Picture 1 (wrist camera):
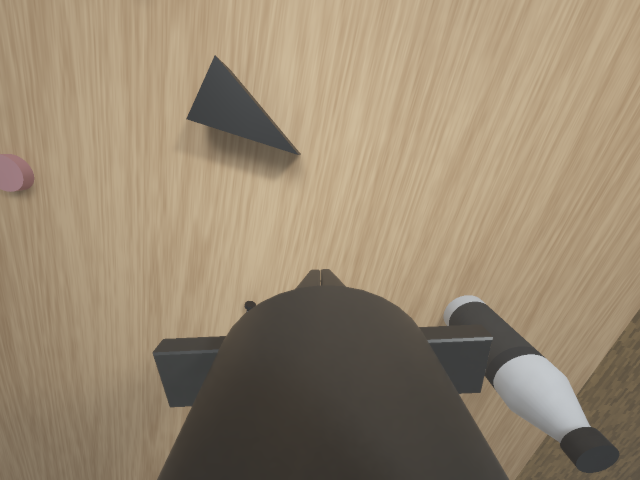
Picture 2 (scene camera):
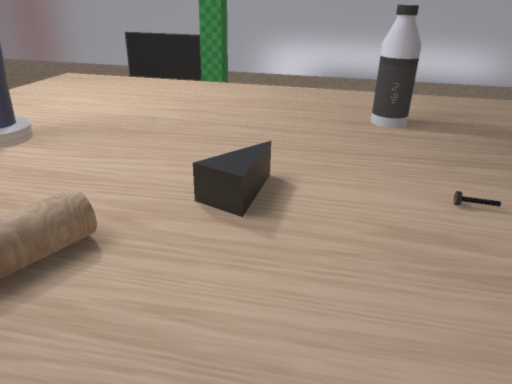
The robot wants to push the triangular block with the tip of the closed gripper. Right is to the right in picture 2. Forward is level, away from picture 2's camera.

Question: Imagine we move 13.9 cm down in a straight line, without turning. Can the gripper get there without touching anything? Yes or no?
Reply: Yes
